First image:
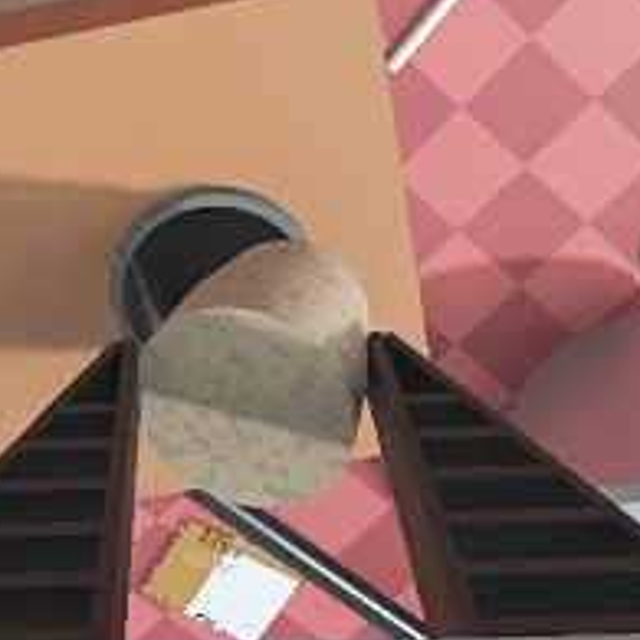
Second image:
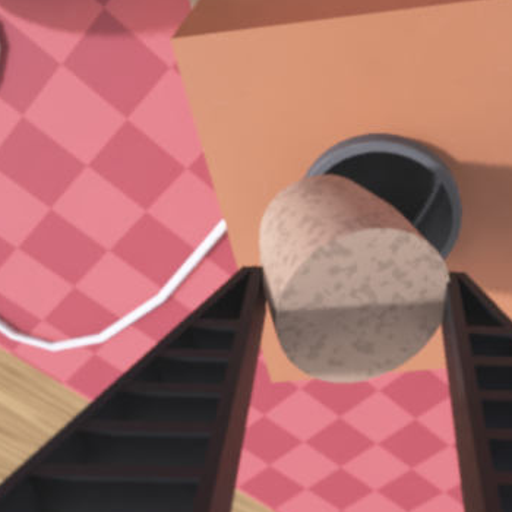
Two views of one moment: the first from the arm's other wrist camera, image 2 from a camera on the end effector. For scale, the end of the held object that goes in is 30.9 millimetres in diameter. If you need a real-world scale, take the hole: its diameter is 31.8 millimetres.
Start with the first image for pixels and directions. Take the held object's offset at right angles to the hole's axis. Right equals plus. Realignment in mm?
-12.3 mm
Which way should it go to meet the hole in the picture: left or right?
Left
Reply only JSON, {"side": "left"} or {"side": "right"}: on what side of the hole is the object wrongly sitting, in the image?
{"side": "right"}
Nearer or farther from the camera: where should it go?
nearer
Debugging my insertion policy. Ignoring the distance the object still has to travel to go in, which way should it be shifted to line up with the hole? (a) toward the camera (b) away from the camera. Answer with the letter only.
a
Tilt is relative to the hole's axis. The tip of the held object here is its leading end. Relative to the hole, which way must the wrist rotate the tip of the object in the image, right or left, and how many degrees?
Left, 20 degrees
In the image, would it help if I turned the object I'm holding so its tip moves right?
No
